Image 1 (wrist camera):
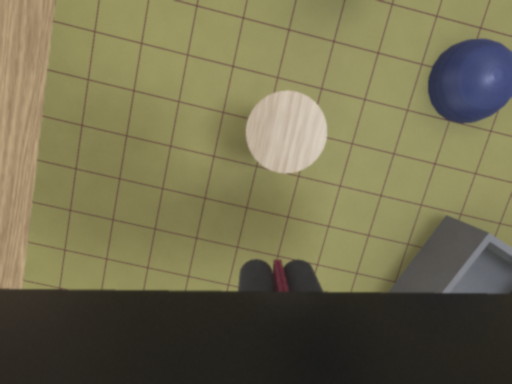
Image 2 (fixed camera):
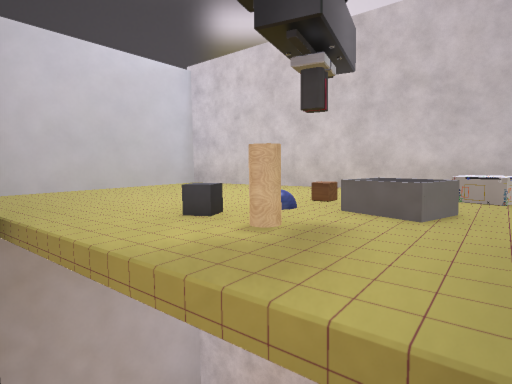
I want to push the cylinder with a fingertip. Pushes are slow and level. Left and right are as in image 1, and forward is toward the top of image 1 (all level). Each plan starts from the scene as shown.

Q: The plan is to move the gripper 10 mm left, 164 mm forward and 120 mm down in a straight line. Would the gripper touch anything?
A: Yes.

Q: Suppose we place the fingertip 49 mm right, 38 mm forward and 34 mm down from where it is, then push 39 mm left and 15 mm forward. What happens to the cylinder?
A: It starts to tip over.
